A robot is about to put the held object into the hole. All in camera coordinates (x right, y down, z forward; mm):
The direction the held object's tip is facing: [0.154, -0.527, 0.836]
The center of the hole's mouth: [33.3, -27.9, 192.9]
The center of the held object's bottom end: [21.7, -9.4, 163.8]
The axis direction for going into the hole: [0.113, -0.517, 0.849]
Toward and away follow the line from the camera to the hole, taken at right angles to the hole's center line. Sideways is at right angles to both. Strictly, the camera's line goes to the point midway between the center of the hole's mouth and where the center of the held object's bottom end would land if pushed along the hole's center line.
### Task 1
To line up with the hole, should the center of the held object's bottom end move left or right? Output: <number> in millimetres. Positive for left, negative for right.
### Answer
-7.6

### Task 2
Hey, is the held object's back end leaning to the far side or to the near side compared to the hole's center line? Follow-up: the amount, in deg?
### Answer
Far side, 1°

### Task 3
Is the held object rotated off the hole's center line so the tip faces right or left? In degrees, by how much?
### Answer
Right, 2°
